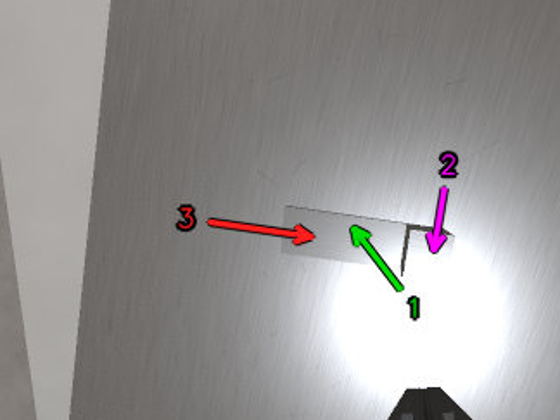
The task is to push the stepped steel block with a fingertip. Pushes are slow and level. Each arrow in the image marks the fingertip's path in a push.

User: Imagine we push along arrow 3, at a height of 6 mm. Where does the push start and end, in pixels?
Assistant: From (210, 222) to (310, 236)

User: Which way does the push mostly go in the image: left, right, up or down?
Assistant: right

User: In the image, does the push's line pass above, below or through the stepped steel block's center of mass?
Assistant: Through it

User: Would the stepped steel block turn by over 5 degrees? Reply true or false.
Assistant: false
